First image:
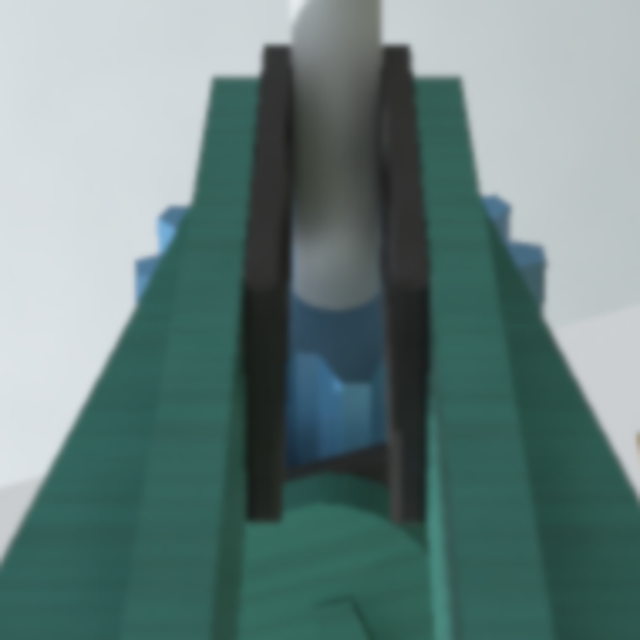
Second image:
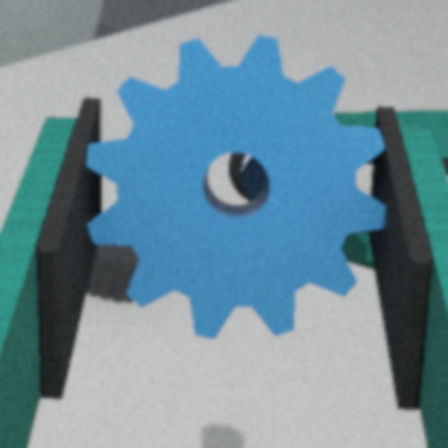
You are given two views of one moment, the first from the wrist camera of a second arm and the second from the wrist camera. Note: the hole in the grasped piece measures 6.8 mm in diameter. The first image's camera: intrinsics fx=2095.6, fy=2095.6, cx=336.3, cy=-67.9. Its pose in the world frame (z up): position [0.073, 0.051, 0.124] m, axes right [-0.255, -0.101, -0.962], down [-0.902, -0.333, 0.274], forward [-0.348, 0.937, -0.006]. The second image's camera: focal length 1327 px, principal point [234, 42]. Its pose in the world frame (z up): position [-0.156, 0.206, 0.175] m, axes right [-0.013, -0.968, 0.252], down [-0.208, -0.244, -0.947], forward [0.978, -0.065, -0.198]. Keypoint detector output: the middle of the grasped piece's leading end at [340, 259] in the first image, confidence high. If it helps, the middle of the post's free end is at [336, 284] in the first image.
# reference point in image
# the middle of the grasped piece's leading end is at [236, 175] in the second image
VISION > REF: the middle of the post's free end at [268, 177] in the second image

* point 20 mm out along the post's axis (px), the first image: [336, 499]
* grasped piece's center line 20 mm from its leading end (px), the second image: [236, 184]
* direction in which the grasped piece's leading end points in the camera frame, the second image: [0.00, 0.05, 1.00]
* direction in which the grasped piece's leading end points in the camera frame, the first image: [0.00, -0.91, -0.41]
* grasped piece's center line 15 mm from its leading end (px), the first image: [340, 421]
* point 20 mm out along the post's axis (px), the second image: [270, 186]
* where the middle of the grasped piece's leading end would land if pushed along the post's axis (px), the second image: [236, 175]
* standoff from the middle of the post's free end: 0.3 mm
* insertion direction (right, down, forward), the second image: [0.01, 0.05, 1.00]
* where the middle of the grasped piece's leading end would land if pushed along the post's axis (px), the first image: [340, 256]

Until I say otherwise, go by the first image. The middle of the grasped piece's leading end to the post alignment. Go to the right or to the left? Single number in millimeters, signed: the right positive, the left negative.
-0.3

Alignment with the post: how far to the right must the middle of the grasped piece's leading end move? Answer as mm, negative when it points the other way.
-0.3
